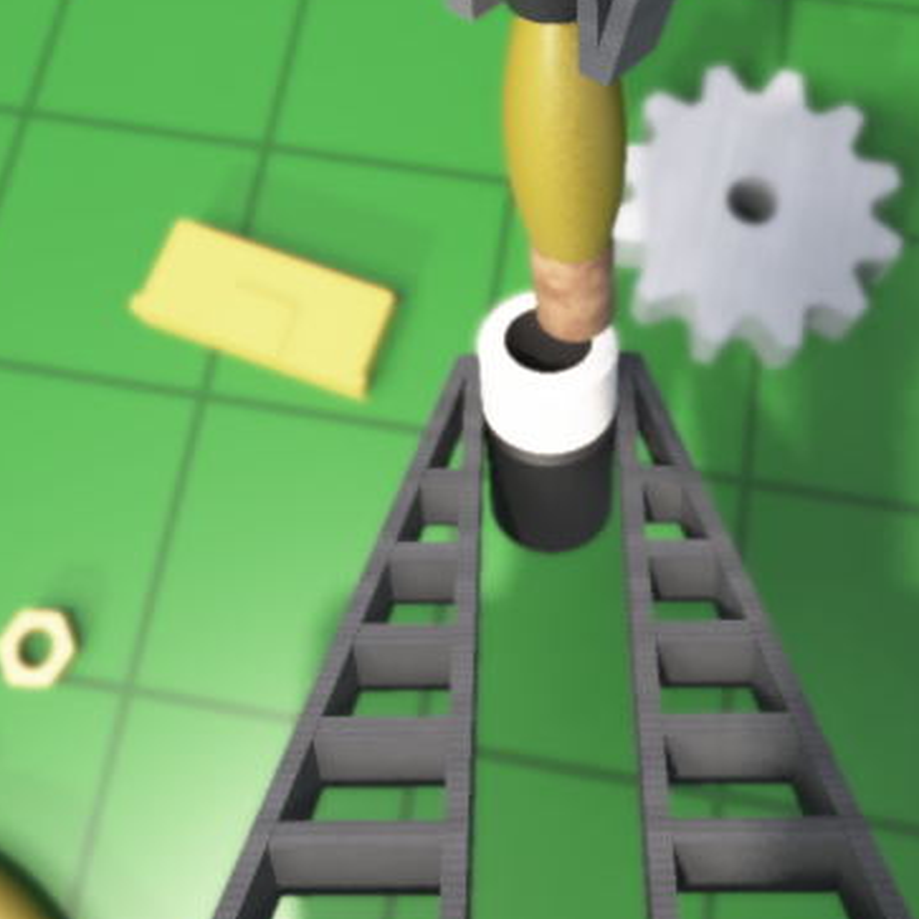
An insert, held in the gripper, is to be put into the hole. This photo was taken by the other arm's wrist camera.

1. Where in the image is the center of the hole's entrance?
(548, 339)
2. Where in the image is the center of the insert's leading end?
(576, 311)
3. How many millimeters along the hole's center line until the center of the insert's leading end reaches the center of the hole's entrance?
2.2 mm
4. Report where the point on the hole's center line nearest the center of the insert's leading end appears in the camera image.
(548, 321)
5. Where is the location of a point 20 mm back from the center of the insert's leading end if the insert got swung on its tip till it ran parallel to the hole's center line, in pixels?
(576, 128)
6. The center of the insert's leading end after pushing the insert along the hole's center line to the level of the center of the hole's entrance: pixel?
(576, 329)
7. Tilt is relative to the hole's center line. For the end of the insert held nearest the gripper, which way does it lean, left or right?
left
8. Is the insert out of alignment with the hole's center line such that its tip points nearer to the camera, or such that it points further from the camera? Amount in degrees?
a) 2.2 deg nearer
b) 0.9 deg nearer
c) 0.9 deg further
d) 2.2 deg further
d
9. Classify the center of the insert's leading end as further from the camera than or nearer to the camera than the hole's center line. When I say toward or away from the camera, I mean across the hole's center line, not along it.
Further
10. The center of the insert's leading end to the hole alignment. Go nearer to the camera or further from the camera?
Nearer
